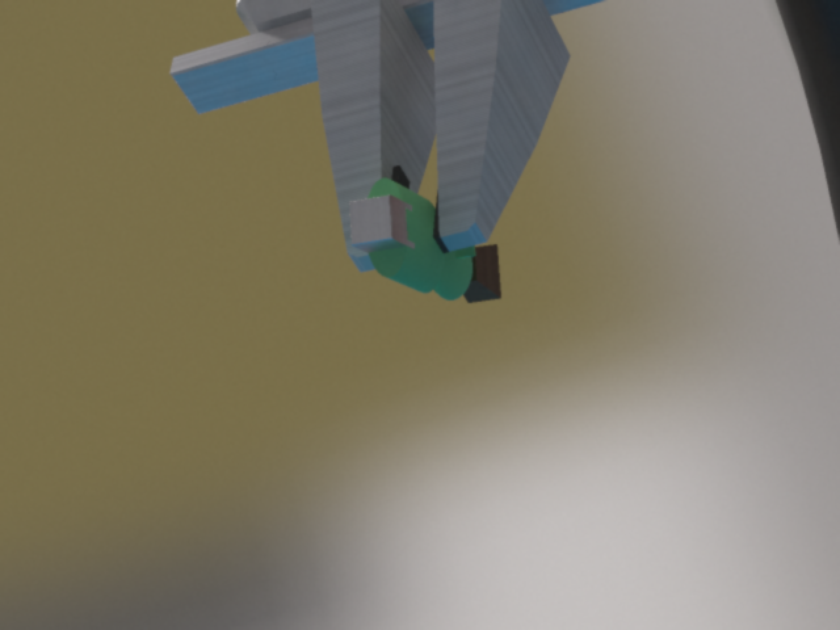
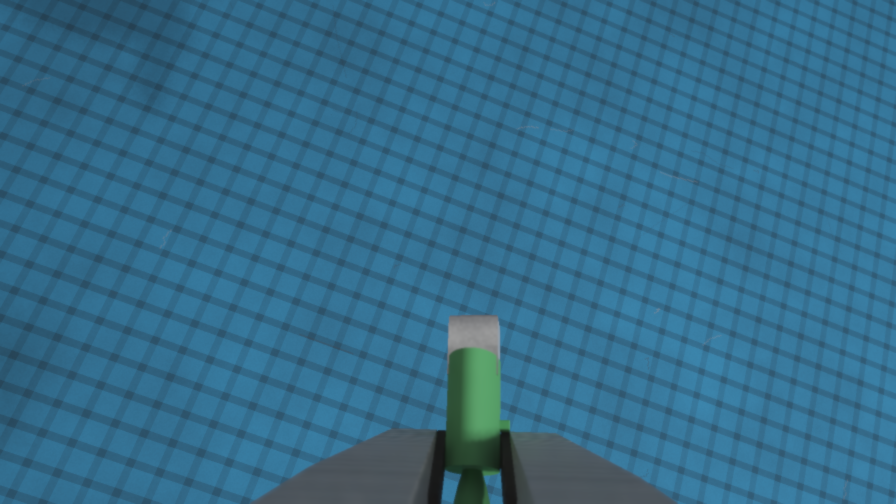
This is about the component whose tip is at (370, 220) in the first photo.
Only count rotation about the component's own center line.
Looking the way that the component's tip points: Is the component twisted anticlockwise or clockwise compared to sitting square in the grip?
Anticlockwise

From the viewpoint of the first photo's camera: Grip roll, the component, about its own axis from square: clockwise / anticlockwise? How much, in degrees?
Clockwise, 4°
